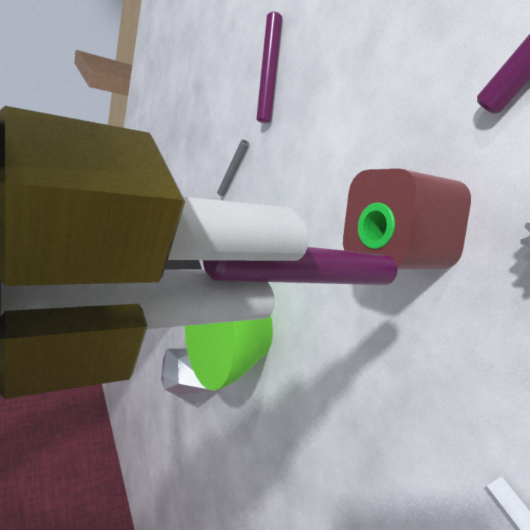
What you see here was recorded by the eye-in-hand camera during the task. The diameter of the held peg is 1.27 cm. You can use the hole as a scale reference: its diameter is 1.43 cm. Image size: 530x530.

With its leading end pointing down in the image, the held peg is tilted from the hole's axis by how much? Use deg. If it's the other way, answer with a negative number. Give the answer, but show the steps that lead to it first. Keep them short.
Leading end at (386, 270)
50 mm back along its center line: (296, 264)
If it were straight, that would be at (291, 271)
The difference has a component of 7.6 px up in the image
At about 2.9 px/mm, that's 7.6 / 2.9 = 2.6 mm
Its rear end leans asin(2.6 / 50) = 3° that way, so its leading end points down in the image
Answer: 3
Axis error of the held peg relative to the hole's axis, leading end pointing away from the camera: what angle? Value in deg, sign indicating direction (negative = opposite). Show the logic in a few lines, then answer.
Leading end at (386, 270)
50 mm back along its center line: (296, 264)
If it were straight, that would be at (291, 271)
The difference has a component of 4.7 px towards the camera
At about 1.79 px/mm, that's 4.7 / 1.79 = 2.6 mm
Its rear end leans asin(2.6 / 50) = 3° that way, so its leading end points away from the camera
Answer: 3
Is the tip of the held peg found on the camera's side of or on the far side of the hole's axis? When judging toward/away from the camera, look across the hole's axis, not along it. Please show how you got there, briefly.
Leading end at (386, 270), hole at (374, 225)
Gap along the axis ≈ 10.4 mm
Pushed straight in, it lands at (402, 270)
Its miss has a component of 30.9 px towards the camera
Scale that way ≈ 1.8 px/mm
Offset = 30.9 / 1.8 = 17.2 mm
Answer: camera's side
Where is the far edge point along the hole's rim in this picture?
(362, 226)
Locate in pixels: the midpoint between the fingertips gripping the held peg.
(275, 265)
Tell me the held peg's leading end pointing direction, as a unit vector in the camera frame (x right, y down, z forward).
[0.80, 0.05, 0.60]
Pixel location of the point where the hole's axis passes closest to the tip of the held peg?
(358, 224)
